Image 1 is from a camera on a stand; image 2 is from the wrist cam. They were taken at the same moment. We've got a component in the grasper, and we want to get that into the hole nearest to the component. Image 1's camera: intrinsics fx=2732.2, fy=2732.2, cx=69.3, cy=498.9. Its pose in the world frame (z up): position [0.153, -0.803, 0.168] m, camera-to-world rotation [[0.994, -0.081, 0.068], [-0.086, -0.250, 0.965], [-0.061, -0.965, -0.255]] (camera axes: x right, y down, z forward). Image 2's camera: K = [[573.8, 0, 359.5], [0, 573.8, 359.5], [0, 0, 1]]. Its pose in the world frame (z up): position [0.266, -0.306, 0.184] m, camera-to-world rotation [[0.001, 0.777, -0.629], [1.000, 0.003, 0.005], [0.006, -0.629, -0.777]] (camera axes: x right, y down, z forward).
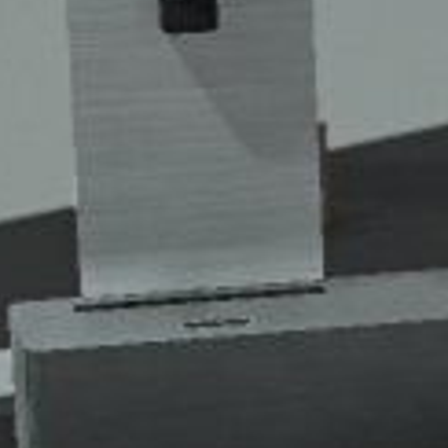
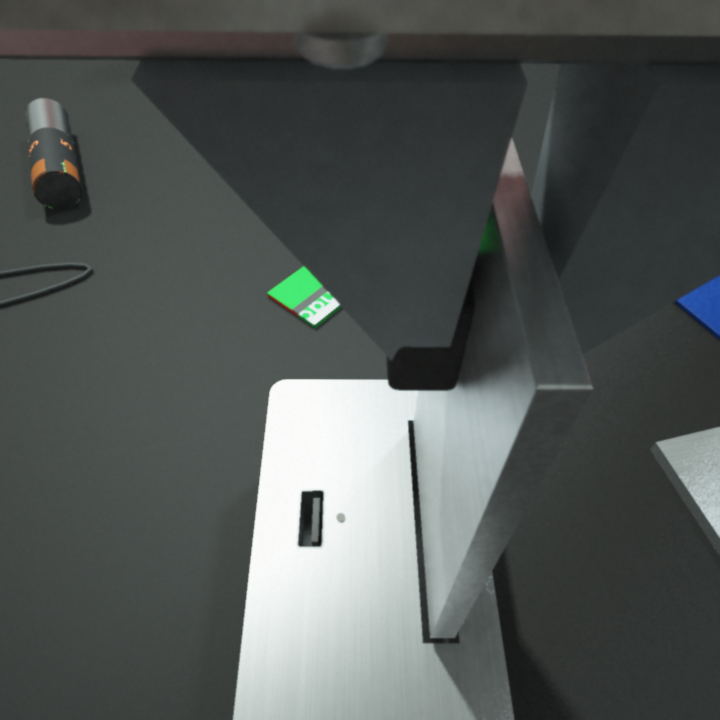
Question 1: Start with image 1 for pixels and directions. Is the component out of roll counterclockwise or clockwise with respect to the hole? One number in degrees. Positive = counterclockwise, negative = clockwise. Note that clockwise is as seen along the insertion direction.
0.0
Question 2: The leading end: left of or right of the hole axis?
right
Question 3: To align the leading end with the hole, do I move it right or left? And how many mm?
left, 1 mm
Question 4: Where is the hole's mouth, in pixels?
[198, 299]
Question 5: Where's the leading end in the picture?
[202, 287]
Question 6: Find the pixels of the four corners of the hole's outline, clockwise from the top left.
[71, 306], [320, 286], [327, 292], [74, 312]
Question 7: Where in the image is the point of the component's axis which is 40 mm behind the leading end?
[192, 77]
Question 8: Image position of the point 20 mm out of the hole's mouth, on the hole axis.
[193, 195]
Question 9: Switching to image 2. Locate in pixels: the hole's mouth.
[430, 517]
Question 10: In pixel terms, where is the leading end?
[431, 516]
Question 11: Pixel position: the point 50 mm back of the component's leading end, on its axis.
[470, 366]
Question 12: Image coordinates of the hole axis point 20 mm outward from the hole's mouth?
[441, 471]
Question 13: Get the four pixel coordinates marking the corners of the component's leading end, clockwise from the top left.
[413, 421], [432, 421], [454, 638], [430, 638]
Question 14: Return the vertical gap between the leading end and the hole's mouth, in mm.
2 mm
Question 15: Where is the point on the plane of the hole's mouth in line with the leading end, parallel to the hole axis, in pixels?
[430, 521]
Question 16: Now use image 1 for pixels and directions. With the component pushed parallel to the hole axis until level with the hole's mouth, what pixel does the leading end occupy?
[203, 299]
